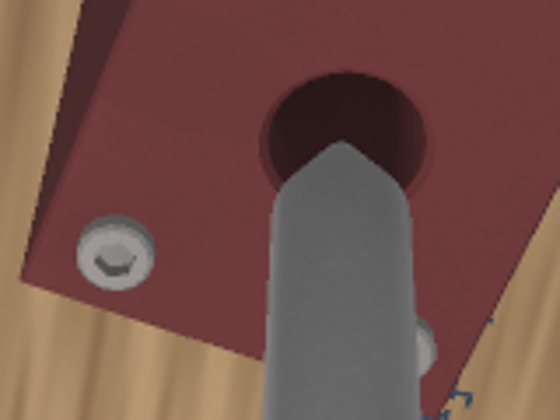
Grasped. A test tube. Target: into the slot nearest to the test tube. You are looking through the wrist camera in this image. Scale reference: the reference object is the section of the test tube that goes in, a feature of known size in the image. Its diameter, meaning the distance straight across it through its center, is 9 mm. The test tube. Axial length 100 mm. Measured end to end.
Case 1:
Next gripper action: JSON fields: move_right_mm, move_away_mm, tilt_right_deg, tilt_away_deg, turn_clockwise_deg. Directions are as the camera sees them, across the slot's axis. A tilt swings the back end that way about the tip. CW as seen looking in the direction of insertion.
{"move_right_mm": 0.4, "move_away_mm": 0.4, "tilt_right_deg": 0, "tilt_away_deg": 0, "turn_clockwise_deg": 0}
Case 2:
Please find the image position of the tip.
(340, 156)
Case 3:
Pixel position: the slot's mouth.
(347, 146)
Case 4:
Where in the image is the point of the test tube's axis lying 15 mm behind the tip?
(341, 276)
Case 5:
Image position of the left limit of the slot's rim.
(267, 147)
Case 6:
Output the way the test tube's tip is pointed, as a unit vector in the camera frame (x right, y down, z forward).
[0.00, -0.46, 0.89]
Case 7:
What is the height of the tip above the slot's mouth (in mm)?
2
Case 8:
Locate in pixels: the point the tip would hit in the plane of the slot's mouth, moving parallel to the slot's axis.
(340, 142)
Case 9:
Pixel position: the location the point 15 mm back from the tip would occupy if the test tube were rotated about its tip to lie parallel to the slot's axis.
(341, 276)
